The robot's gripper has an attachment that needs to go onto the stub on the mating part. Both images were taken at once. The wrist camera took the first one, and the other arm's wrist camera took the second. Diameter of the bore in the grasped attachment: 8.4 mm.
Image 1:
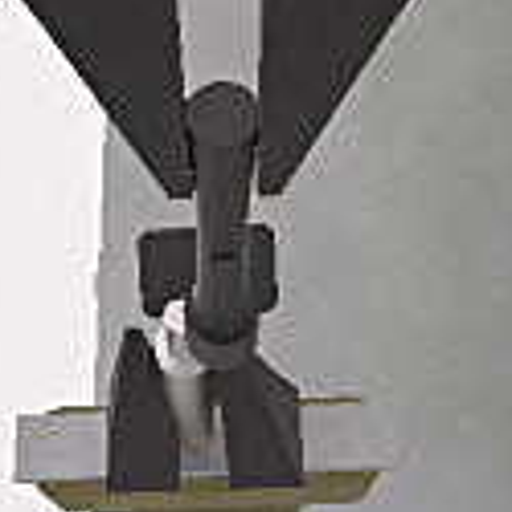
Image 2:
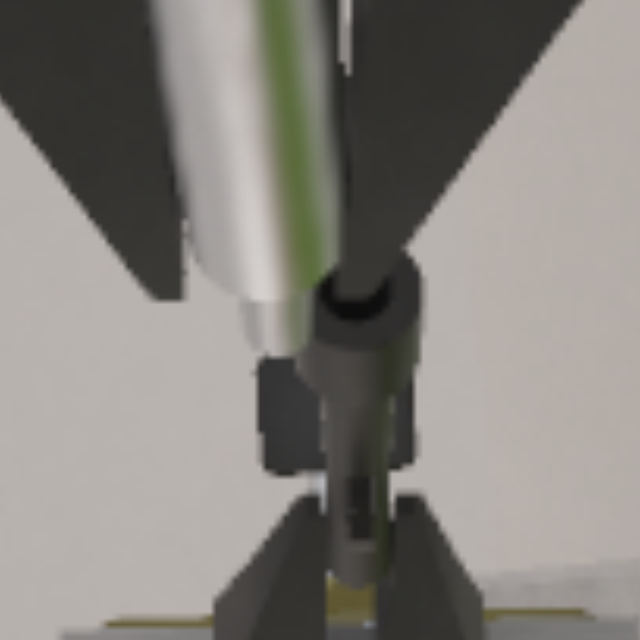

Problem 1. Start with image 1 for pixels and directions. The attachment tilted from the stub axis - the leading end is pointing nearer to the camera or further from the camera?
nearer

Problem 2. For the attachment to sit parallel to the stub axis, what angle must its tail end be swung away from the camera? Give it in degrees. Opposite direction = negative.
-4.3

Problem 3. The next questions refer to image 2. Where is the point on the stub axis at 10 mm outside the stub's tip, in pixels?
(282, 359)

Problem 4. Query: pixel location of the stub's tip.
(278, 323)

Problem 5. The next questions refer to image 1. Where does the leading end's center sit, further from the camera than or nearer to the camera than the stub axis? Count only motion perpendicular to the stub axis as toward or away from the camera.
nearer

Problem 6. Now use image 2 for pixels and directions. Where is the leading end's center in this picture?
(356, 289)

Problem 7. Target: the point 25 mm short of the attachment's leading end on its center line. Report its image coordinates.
(356, 387)

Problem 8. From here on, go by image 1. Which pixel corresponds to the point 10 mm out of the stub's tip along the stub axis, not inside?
(180, 300)

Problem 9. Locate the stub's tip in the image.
(181, 316)

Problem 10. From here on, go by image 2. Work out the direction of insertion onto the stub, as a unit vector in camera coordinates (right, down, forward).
[-0.05, -0.41, -0.91]

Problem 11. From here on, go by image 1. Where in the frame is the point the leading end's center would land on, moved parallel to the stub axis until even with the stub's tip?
(221, 346)

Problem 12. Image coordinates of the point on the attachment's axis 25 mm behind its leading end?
(221, 287)

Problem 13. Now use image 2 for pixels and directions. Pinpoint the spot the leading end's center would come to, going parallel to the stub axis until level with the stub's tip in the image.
(355, 259)

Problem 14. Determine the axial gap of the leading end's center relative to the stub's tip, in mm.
7.5

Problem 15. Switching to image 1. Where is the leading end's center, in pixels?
(221, 336)
